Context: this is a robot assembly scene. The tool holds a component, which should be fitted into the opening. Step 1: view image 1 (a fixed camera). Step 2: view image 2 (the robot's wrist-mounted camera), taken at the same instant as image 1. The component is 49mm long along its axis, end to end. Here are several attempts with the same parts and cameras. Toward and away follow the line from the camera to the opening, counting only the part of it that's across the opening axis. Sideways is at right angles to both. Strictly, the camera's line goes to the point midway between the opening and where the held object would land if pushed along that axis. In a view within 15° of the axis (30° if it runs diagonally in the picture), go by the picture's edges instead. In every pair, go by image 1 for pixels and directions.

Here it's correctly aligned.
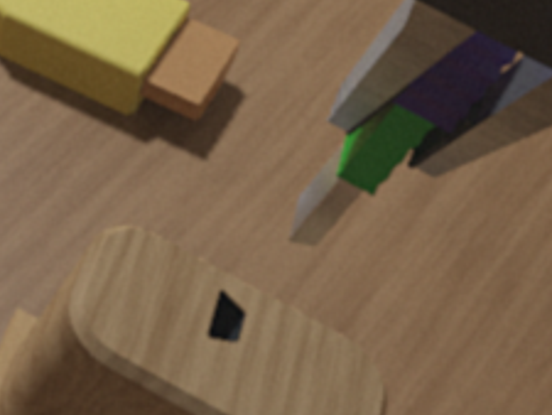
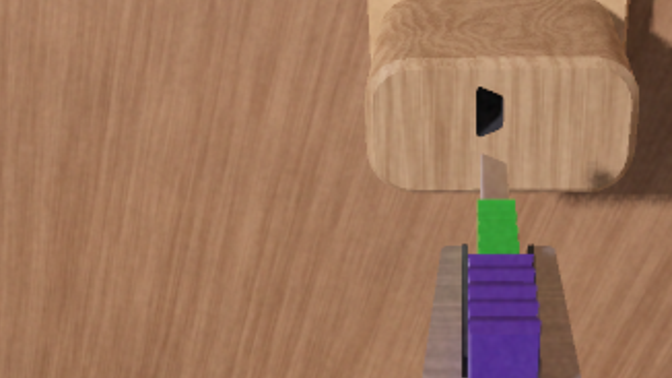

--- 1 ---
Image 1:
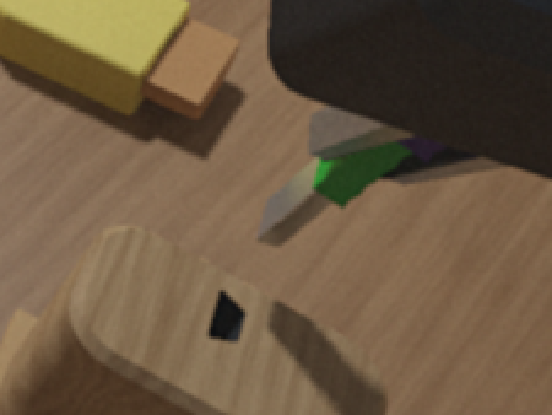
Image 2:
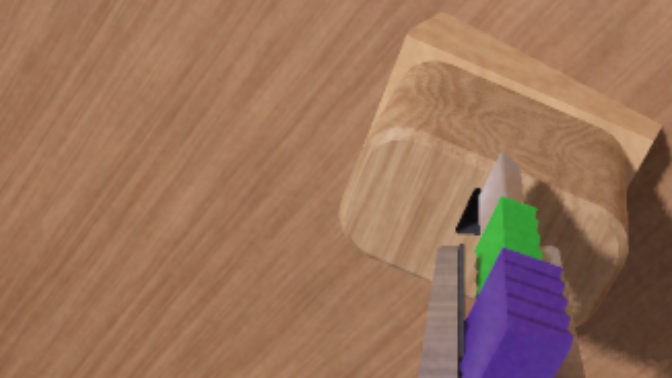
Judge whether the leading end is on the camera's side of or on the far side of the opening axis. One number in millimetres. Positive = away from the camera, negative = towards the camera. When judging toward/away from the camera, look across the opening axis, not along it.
12.3
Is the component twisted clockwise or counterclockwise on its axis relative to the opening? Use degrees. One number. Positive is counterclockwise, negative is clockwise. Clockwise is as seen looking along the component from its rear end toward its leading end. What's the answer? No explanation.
0

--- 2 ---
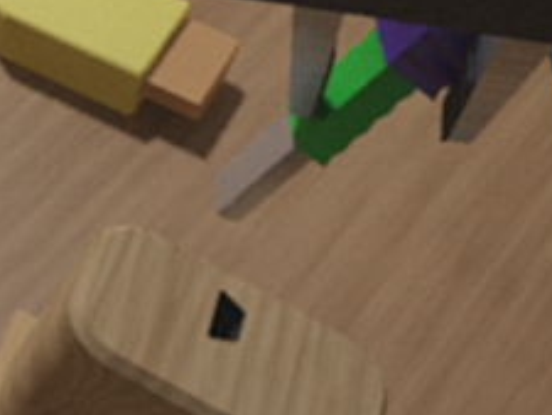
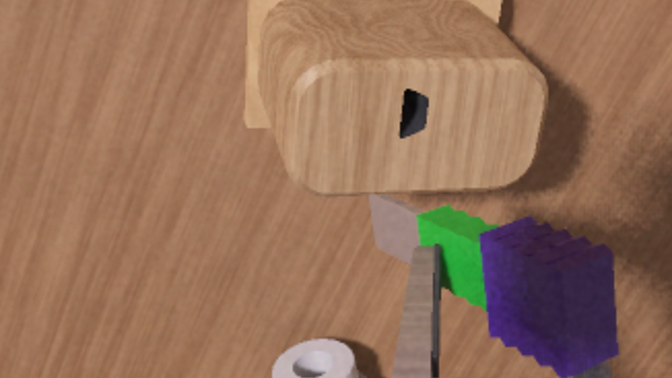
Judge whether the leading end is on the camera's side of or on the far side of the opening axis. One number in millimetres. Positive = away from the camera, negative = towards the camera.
-8.5
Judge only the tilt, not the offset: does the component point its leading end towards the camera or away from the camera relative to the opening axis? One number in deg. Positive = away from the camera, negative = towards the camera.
-19
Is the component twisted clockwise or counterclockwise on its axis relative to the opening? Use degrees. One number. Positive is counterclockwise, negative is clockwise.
8
